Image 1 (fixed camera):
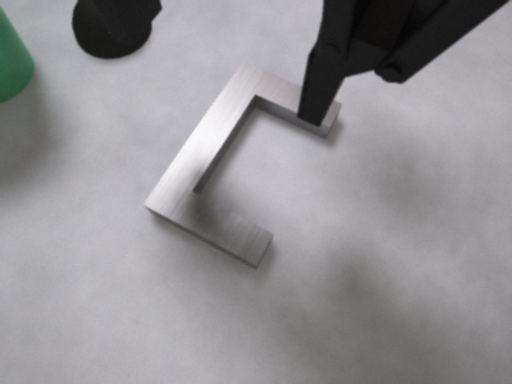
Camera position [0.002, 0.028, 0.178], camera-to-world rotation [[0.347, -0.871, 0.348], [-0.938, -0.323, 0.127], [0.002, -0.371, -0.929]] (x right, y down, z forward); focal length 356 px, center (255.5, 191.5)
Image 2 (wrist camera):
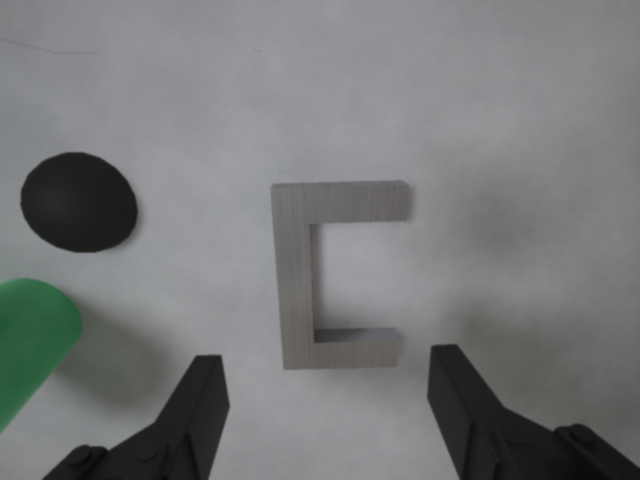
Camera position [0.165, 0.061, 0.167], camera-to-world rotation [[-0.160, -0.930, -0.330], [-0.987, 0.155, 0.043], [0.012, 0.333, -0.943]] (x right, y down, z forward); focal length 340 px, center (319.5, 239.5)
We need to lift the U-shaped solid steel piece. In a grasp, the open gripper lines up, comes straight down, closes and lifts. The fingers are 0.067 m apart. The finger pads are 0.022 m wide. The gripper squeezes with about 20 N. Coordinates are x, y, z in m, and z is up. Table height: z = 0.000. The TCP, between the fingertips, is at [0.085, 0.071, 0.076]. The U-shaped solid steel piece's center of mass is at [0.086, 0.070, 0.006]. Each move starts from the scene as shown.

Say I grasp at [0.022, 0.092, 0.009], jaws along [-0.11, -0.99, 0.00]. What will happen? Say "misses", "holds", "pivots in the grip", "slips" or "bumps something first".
misses

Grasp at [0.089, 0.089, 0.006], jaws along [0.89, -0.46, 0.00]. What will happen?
A finger hits the U-shaped solid steel piece on the way in.

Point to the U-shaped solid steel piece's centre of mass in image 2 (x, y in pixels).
[324, 281]

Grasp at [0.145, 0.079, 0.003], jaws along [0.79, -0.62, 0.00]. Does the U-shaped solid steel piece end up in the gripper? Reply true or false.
false

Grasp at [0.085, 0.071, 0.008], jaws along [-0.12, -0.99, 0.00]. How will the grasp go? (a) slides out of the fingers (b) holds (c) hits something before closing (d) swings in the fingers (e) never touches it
b

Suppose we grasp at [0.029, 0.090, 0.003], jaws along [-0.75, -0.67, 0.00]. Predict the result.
It slips out as the fingers close.

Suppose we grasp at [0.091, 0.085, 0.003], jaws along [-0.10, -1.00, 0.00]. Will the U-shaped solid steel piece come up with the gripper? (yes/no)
yes

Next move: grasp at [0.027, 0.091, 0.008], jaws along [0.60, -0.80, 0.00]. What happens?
A finger hits the U-shaped solid steel piece on the way in.
